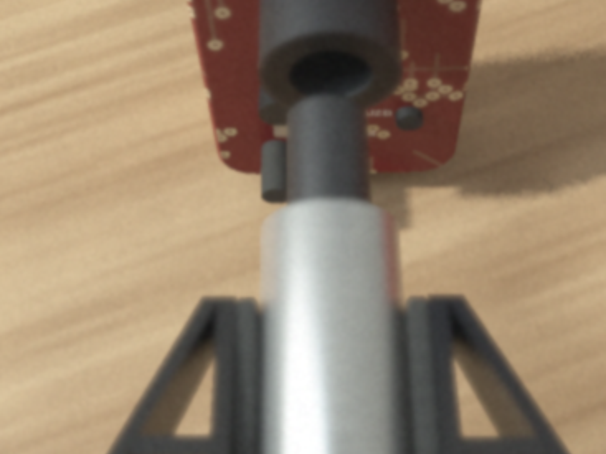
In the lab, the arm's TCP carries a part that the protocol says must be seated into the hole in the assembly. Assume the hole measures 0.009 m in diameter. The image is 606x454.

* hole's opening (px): [330, 75]
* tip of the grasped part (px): [326, 108]
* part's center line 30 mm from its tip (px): [333, 398]
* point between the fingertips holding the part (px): [331, 312]
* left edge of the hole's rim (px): [288, 76]
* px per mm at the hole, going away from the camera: 5.6
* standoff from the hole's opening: 3.8 mm
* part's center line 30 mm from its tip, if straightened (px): [333, 395]
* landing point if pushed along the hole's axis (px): [326, 78]
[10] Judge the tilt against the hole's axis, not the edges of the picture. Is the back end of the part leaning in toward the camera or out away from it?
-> away
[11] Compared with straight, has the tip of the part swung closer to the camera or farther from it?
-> closer
